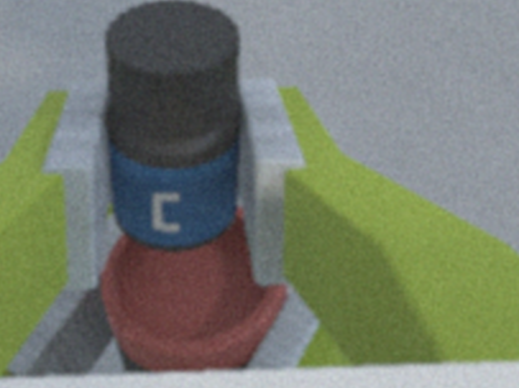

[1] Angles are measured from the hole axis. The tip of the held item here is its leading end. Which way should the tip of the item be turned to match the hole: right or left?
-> Right

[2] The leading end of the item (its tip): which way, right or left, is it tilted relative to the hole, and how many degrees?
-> Left, 7.5°

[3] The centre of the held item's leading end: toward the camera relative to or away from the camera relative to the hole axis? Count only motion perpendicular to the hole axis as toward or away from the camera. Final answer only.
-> Away

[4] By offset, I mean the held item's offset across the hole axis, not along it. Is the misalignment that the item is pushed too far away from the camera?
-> Yes

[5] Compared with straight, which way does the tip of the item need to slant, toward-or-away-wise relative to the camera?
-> Away from the camera

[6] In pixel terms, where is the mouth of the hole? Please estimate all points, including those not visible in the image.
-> (192, 269)

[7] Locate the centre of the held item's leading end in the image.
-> (175, 212)

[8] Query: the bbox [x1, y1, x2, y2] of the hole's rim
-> [113, 207, 271, 340]

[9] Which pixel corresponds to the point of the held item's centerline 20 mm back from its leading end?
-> (173, 118)

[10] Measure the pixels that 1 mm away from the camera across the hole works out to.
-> 4.9

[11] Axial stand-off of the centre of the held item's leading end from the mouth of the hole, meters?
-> 0.0087 m

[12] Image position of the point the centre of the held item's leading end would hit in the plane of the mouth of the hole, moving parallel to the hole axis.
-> (181, 246)
